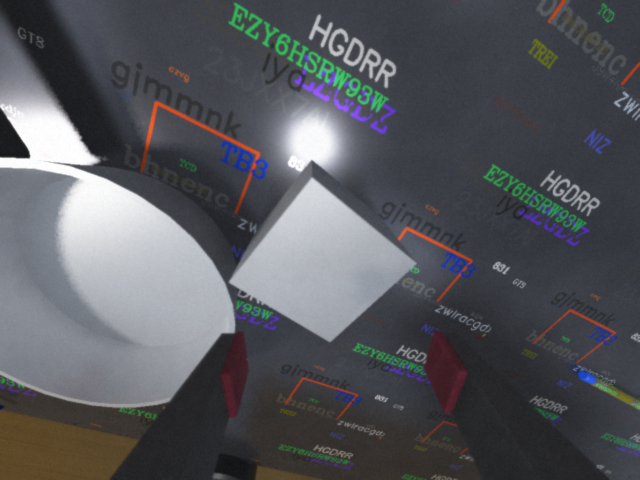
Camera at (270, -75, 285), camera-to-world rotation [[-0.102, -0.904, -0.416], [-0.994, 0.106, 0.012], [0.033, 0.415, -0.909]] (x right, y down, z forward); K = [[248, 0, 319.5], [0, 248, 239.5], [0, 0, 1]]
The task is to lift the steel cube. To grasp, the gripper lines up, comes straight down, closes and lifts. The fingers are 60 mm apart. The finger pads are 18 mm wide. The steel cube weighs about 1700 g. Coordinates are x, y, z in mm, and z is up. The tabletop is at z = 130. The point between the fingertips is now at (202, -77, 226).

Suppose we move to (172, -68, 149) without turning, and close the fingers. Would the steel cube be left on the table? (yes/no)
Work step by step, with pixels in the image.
Open fingertips: (271, 289) and (361, 289)
Their height above the table: 19 mm
Way in: clear.
The fingers overlap it by 41 mm from their tips.
They meet a corner or a slope.
That's too steep for friction to hold.
Answer: yes

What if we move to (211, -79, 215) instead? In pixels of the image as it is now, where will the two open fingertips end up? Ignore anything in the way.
(256, 306) and (425, 306)

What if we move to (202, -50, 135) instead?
(239, 241) and (330, 242)

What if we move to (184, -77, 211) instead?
(265, 354) and (410, 353)

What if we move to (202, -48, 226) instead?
(160, 359) and (343, 357)

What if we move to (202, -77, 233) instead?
(241, 370) and (437, 368)

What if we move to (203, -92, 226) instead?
(294, 344) and (475, 342)

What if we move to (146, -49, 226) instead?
(212, 452) and (354, 449)

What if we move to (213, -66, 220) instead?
(209, 316) and (391, 316)
